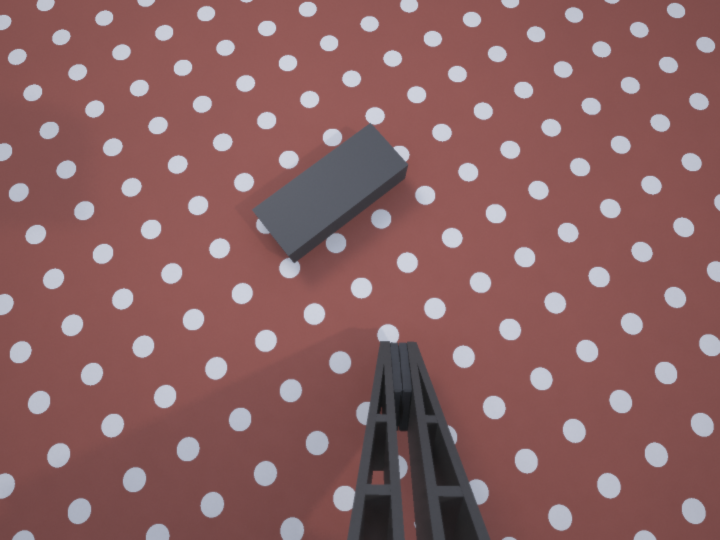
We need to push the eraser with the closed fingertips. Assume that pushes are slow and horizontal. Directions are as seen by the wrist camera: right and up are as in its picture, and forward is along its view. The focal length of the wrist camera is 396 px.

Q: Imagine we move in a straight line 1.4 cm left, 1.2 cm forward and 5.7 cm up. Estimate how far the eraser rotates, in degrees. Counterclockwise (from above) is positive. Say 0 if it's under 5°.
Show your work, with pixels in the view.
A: The push goes from [396, 362] to [353, 188].
In the view, it goes mostly up.
The center of mass is at [332, 193].
The push's line passes right of the center of mass.
Pushing up, right of the center of mass, turns it counterclockwise.
Answer: 25
